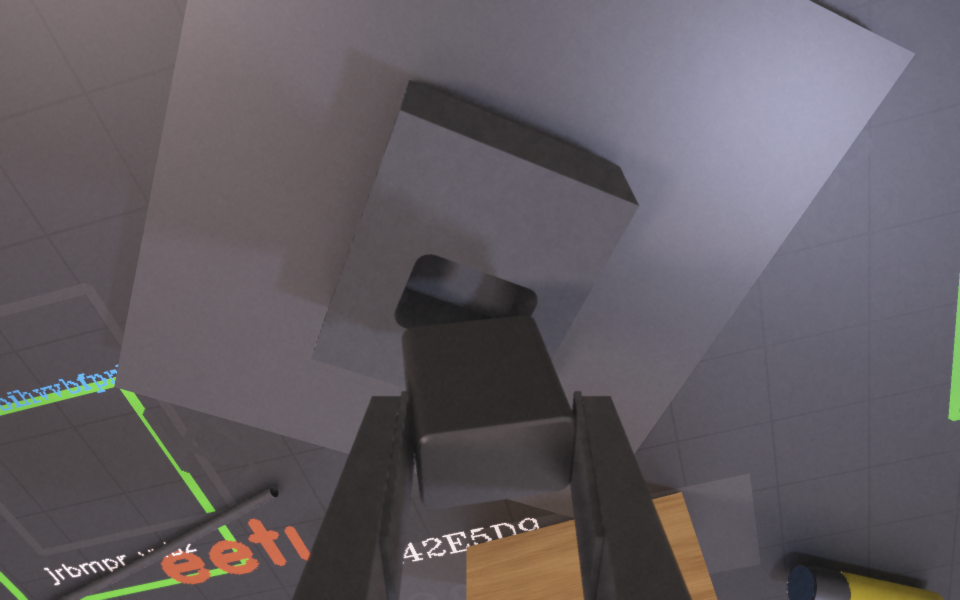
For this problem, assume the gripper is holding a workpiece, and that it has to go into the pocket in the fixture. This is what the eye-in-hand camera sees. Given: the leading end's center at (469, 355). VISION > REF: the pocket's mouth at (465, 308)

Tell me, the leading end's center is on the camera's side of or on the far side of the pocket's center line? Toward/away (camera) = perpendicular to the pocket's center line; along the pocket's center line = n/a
far side

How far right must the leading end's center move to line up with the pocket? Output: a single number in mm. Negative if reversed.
-1

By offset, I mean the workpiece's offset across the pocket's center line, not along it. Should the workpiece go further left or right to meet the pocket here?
left

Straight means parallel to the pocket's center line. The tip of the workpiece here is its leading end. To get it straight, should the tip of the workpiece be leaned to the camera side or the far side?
Lean it 3° to the far side.

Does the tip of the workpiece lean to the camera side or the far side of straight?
It leans to the camera side, by 3°.

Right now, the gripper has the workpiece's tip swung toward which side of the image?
Left

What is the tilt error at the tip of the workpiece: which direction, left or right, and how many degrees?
Left, 10°

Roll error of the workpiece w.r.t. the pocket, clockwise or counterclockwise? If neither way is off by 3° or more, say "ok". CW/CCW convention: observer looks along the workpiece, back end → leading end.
counterclockwise

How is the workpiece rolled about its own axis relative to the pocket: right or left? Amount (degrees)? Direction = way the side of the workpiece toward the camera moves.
left, 23°

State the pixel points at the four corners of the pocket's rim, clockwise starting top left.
(420, 249), (543, 293), (506, 361), (390, 323)

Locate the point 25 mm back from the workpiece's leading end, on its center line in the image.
(496, 459)

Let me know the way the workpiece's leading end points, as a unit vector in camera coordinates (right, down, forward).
[-0.19, -0.56, 0.81]

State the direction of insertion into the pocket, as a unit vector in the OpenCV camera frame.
[-0.02, -0.52, 0.86]

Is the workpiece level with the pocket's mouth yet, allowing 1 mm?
no

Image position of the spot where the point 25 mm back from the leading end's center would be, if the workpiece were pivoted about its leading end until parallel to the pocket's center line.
(469, 454)

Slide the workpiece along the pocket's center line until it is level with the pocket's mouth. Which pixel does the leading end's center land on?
(469, 313)

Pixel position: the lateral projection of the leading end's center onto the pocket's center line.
(465, 350)
